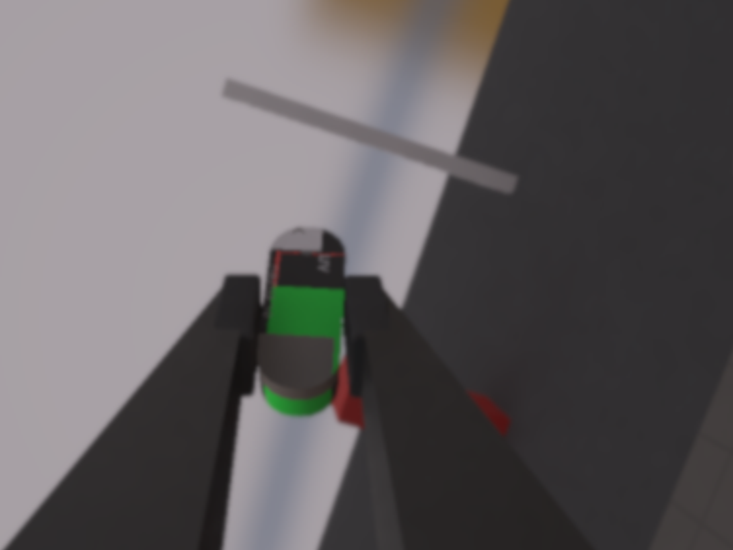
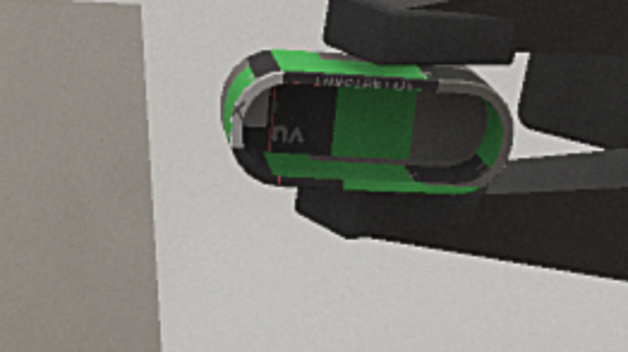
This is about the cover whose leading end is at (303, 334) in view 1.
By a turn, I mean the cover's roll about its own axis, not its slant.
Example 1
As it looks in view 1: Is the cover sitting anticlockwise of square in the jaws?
No
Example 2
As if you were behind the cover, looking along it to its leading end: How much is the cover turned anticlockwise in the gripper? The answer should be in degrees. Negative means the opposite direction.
-4
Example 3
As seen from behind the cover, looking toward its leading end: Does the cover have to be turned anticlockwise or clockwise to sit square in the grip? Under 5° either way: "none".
none
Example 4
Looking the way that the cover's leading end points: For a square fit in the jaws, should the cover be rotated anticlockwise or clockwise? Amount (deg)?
Anticlockwise, 4°
